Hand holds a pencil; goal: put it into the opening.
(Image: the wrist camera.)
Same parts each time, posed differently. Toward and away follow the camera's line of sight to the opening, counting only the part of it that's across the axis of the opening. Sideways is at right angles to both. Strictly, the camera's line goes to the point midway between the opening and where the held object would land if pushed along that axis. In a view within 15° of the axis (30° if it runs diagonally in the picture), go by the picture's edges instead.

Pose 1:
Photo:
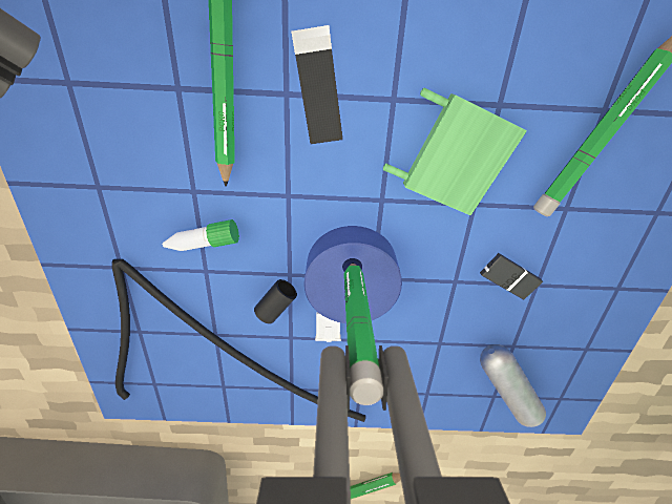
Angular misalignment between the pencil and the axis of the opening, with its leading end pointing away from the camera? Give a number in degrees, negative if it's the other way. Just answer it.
+8

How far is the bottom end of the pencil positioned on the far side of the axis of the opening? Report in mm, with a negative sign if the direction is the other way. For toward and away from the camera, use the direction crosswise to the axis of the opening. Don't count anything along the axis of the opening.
-2.5

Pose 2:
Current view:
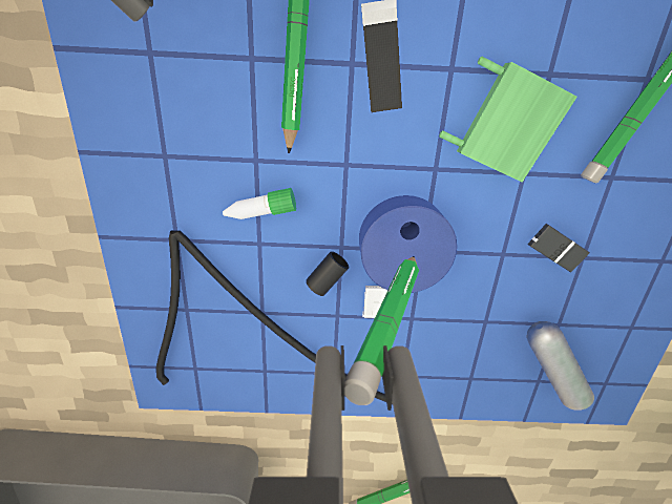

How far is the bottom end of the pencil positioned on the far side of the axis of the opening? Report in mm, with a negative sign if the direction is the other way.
+6.5

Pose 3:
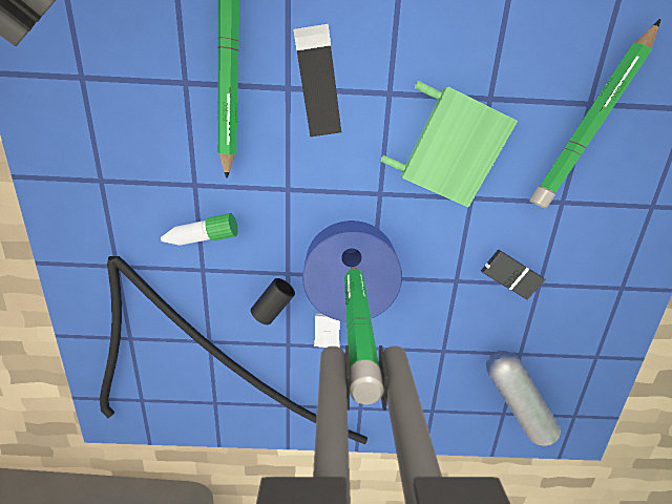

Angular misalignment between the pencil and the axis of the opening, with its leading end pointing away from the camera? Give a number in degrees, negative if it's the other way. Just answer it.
+1

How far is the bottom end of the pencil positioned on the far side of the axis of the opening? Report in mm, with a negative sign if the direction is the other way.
+5.8

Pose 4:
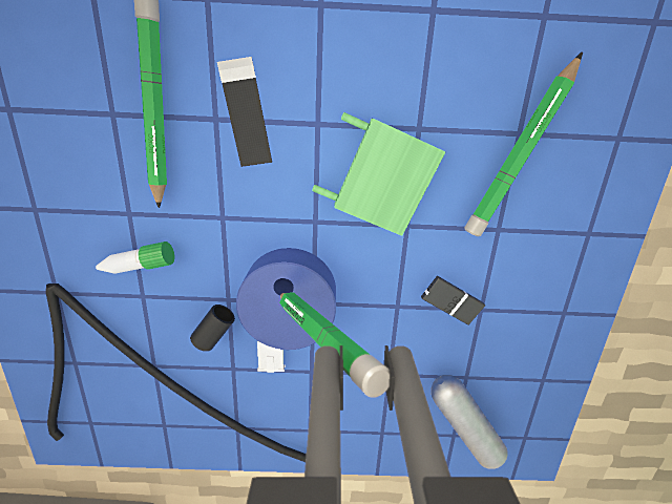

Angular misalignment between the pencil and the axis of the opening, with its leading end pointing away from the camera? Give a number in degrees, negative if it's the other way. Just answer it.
+18

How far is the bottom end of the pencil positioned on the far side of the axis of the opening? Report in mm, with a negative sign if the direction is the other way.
+2.7

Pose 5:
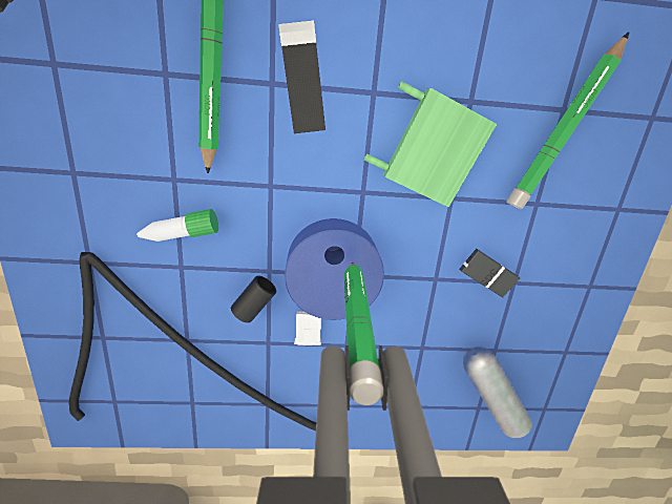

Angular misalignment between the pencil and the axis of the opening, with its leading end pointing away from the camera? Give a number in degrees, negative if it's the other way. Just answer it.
+1

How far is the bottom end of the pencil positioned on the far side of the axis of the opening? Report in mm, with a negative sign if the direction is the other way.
+6.5

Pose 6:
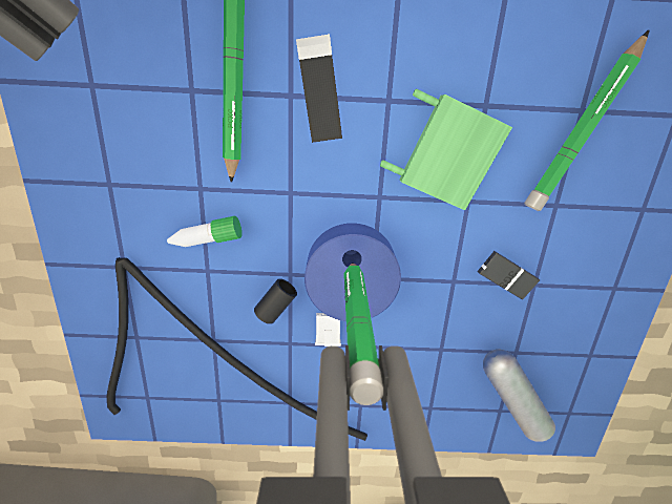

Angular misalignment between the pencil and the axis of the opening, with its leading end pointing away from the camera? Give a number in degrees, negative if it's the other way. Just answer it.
0

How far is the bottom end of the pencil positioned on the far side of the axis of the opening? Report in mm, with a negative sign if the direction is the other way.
0.0

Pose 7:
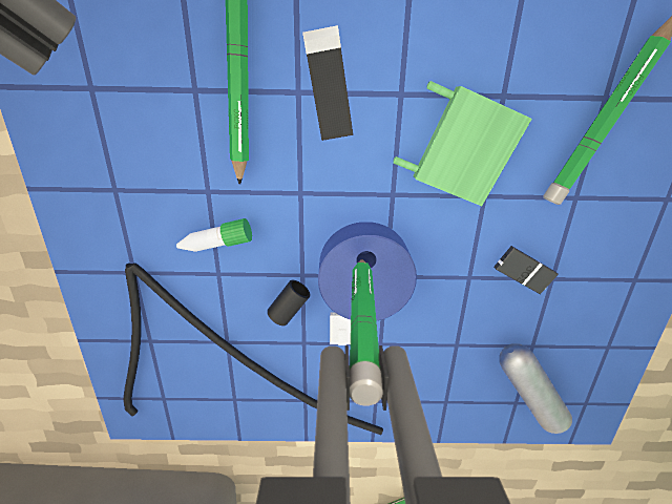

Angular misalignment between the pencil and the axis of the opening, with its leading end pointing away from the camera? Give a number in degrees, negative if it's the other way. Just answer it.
+2

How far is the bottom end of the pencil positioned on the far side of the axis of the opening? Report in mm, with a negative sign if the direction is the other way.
-1.5

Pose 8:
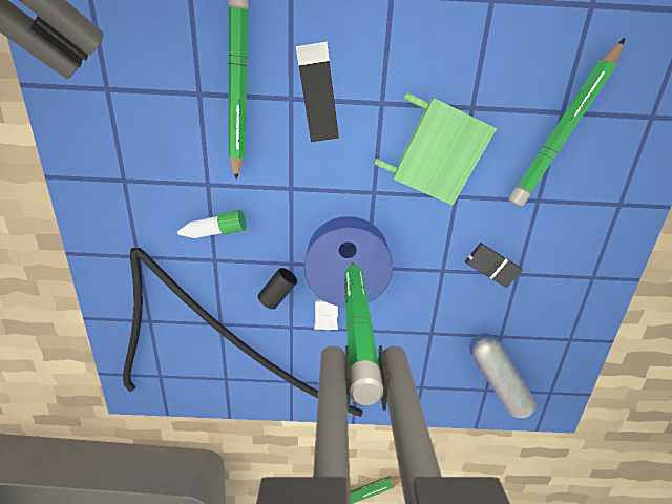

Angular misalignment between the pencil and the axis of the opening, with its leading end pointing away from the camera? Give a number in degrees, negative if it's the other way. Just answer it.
+2

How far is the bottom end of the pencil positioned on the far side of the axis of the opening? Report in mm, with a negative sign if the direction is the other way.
-2.7
